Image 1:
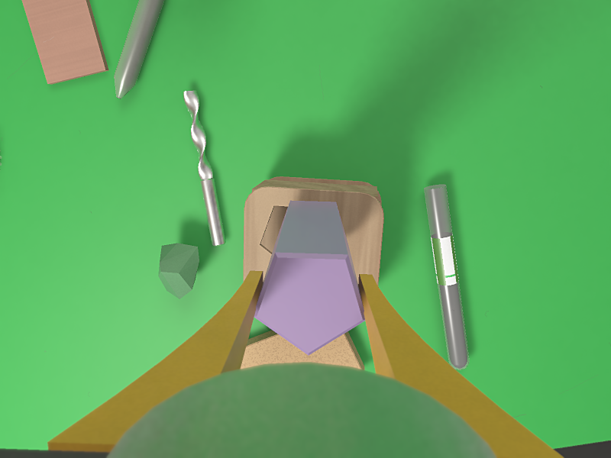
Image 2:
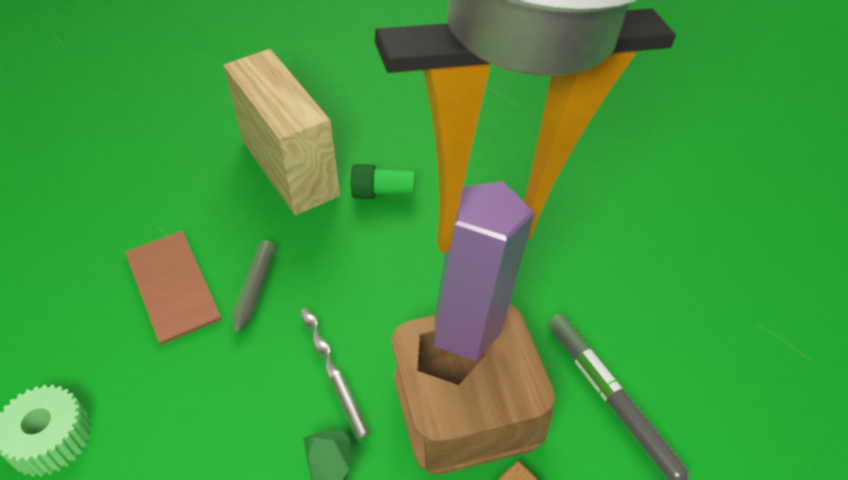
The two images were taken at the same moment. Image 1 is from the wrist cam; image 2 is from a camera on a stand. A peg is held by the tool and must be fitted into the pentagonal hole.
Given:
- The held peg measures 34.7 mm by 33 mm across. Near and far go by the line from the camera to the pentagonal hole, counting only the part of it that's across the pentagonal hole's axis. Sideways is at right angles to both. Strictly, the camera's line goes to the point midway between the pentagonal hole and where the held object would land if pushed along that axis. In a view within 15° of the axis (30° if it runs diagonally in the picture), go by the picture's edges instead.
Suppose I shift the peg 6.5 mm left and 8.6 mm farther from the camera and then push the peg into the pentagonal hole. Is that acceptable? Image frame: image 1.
Not yet. Tilt the peg's rear end 5.1° left and 2.7° farther from the camera, pivoting on its tip. Then make that move, and slide it straight in.
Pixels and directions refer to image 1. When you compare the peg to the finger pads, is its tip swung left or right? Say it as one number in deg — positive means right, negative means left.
0.0
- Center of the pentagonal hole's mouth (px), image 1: (294, 236)
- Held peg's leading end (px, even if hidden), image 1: (312, 231)
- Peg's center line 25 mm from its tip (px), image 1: (311, 245)
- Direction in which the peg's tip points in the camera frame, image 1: [0.02, -0.24, 0.97]
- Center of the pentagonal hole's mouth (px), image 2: (448, 353)
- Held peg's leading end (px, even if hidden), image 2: (464, 331)
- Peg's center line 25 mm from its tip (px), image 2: (470, 300)
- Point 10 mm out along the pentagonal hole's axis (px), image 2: (448, 342)
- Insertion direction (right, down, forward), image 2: [0.01, 0.65, 0.76]
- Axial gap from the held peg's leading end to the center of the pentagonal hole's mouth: 7.8 mm
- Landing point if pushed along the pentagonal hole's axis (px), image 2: (463, 340)
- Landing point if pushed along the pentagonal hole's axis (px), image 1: (313, 227)
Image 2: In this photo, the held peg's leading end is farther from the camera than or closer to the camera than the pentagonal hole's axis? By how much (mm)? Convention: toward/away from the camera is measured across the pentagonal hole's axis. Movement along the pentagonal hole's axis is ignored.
8.1 mm farther
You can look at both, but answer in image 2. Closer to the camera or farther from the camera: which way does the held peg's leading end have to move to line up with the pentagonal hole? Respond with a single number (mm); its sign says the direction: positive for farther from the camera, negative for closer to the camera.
-8.1
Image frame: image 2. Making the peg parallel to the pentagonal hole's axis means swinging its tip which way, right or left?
Right
